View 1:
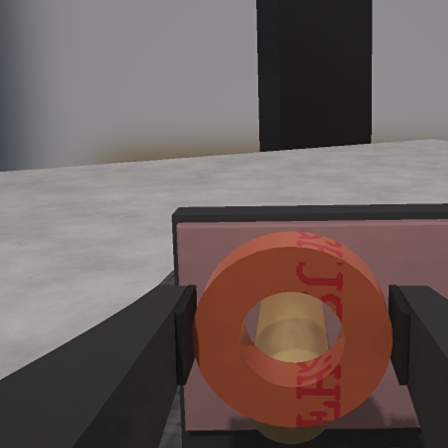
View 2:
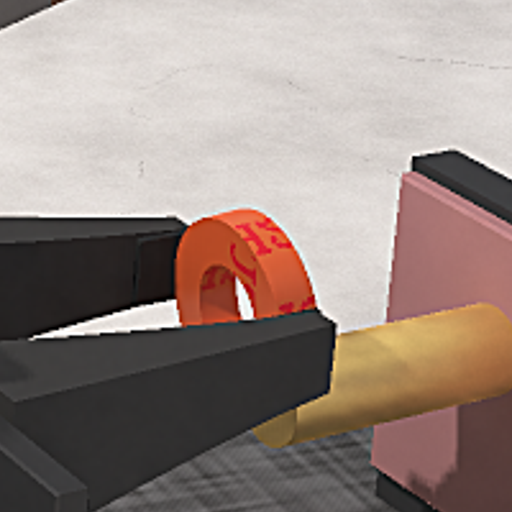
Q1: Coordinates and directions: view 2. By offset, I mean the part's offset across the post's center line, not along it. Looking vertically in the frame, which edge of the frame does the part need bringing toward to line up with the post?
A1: The bottom edge
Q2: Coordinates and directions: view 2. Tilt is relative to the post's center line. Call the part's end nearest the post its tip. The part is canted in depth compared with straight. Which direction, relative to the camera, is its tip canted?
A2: Toward the camera
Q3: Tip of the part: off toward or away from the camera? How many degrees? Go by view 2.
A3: Toward, 4°
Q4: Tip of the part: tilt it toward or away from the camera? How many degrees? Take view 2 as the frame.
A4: Away, 4°
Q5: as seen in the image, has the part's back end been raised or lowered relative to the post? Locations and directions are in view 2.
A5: it's been lowered.
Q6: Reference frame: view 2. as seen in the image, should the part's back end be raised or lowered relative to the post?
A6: it should be raised.
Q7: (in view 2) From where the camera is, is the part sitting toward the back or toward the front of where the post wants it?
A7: front
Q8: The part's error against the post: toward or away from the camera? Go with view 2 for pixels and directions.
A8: Toward
